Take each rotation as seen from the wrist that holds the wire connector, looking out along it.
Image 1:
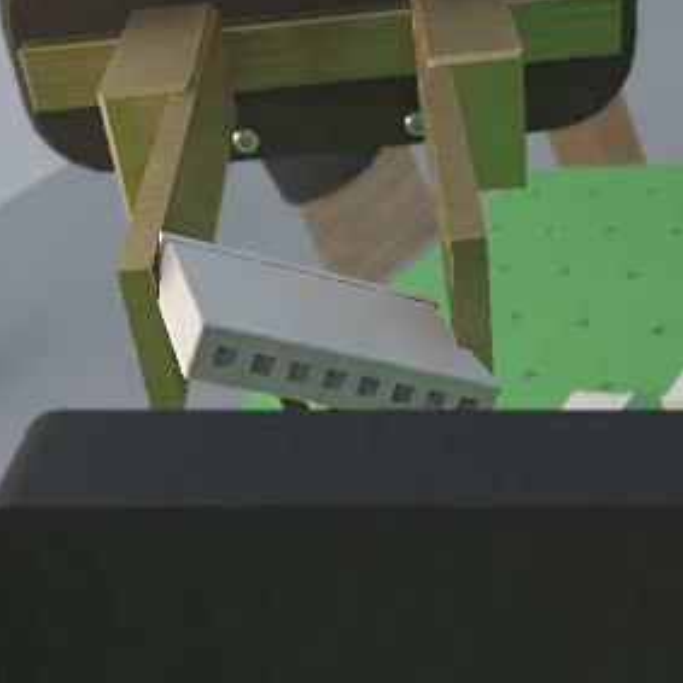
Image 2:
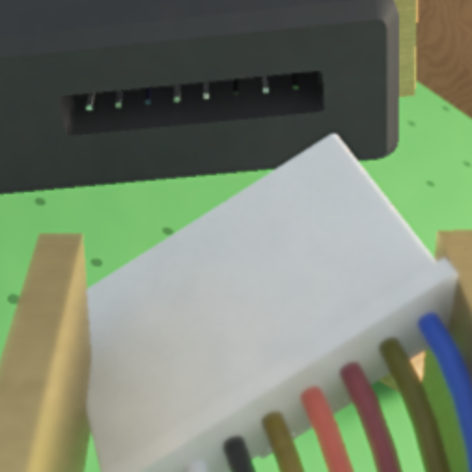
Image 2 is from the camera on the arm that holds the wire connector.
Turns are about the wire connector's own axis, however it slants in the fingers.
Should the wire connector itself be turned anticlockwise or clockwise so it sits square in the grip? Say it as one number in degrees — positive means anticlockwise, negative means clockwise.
-27
